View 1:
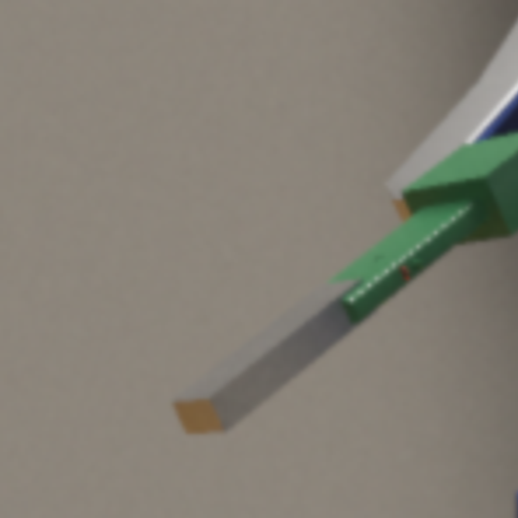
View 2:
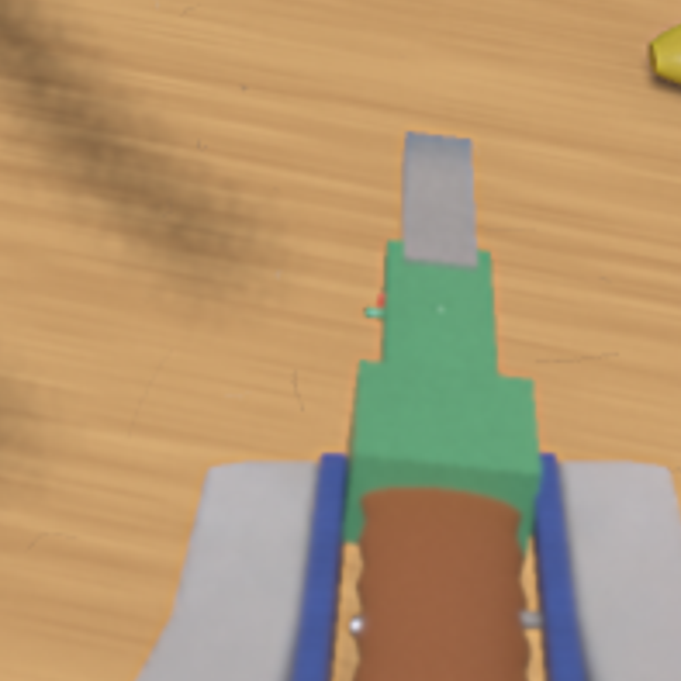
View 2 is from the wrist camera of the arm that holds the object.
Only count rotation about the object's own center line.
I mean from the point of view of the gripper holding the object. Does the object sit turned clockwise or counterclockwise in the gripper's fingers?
Clockwise

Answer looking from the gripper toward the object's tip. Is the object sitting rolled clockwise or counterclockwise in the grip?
Clockwise

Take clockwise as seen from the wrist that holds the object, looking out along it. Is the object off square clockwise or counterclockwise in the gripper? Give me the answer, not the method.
Clockwise
